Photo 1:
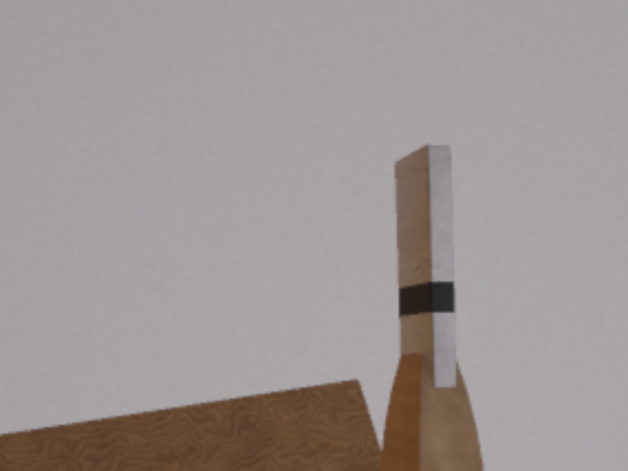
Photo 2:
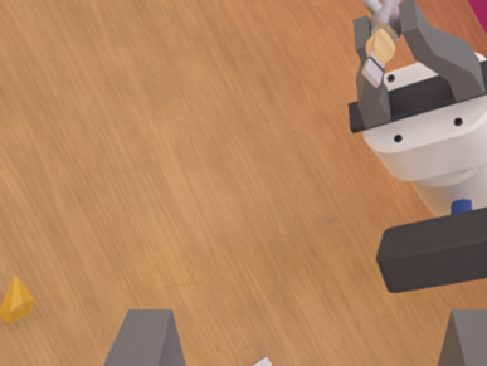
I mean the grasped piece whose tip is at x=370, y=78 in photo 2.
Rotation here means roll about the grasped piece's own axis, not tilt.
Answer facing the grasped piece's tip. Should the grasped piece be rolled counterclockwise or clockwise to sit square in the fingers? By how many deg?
22° clockwise
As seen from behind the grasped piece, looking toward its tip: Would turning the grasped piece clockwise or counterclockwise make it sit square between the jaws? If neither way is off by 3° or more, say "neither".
Counterclockwise
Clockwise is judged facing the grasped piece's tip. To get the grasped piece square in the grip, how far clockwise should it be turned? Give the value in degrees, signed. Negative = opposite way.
22
